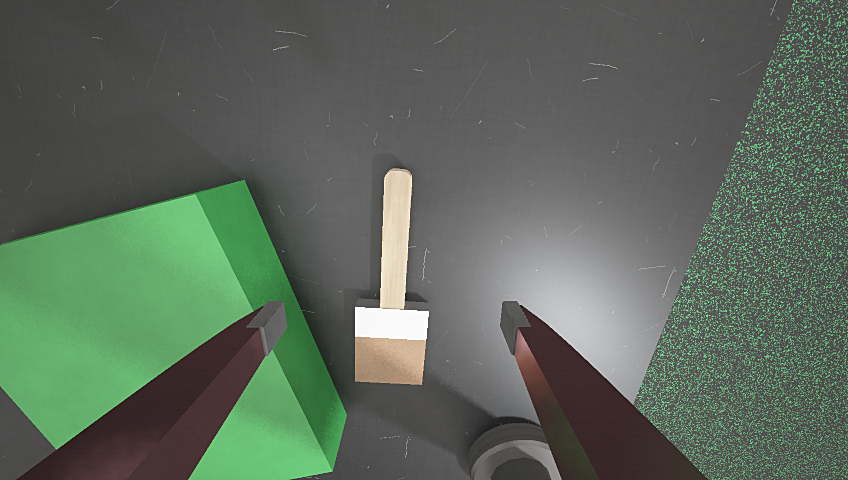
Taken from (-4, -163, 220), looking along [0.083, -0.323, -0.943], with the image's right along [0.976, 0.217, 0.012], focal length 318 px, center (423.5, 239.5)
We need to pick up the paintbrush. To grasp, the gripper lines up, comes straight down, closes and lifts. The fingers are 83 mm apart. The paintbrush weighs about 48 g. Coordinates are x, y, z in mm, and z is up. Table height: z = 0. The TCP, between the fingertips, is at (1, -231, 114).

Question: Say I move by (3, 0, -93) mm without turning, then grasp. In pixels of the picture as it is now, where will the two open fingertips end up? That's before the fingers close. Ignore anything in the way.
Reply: (346, 237) and (471, 237)

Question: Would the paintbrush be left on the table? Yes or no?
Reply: Yes
